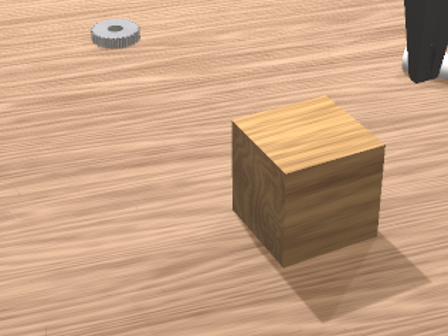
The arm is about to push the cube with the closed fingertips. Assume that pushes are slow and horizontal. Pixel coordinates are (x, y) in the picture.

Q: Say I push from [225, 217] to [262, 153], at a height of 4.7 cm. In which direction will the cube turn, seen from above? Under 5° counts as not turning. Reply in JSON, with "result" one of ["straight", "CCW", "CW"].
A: {"result": "CW"}
